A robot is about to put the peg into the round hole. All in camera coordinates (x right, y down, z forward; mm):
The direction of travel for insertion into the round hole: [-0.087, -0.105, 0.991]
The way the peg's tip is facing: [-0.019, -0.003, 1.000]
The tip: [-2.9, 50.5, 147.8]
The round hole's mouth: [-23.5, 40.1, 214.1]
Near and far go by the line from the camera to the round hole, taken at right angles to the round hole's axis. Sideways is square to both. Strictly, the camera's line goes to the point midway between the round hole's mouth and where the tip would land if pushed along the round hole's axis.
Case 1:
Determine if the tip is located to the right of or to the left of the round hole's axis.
right
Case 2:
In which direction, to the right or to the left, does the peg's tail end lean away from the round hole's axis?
left
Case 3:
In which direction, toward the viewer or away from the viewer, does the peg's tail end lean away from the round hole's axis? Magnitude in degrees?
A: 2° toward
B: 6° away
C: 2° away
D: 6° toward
D
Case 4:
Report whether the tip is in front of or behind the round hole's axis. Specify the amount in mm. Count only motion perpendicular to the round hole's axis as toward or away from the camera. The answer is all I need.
behind, 4 mm
